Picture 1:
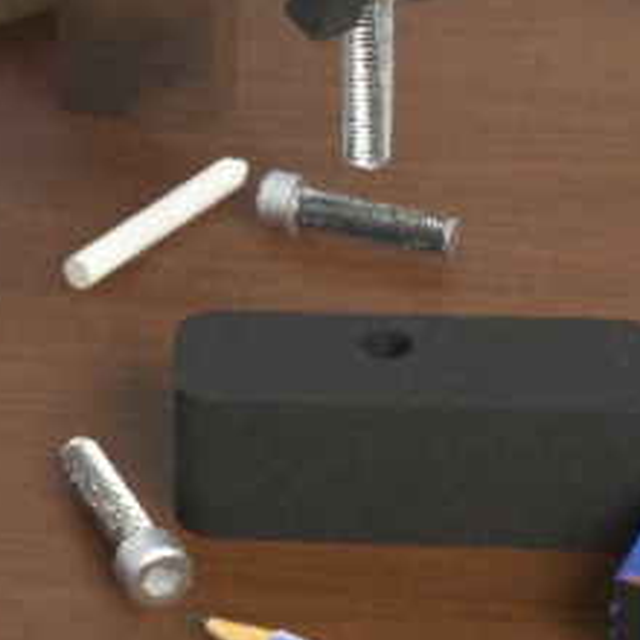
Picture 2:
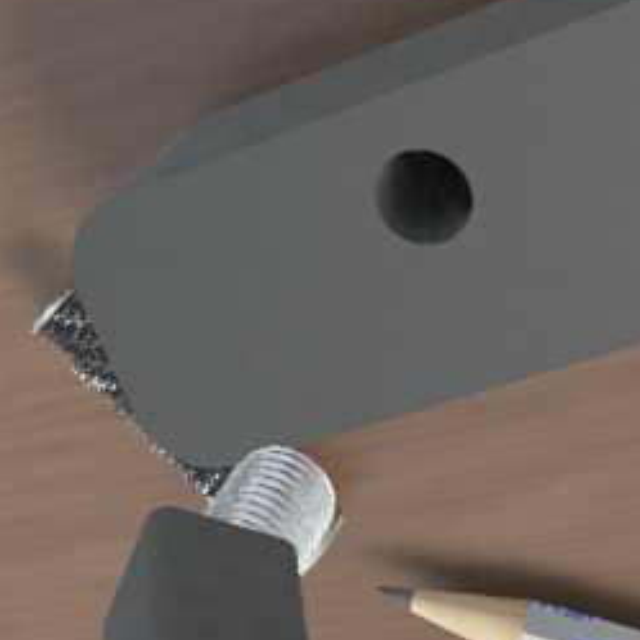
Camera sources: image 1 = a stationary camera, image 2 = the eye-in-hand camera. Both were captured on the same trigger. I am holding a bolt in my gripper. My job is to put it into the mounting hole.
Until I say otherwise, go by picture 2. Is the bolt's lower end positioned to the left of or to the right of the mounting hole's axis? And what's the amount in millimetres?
left, 0.5 mm
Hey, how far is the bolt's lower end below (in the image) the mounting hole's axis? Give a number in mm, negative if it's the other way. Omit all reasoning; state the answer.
+8.6
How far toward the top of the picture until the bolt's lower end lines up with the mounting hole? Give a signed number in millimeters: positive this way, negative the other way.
+8.6
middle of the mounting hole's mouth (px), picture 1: (386, 344)
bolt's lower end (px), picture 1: (366, 157)
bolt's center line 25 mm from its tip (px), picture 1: (368, 28)
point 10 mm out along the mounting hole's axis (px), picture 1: (387, 297)
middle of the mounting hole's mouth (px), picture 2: (423, 197)
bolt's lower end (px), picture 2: (284, 493)
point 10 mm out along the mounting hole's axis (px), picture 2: (398, 233)
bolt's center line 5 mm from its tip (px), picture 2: (264, 526)
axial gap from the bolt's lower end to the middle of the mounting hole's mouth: 42.8 mm
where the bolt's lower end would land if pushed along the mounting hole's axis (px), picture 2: (415, 283)
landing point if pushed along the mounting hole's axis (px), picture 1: (363, 366)
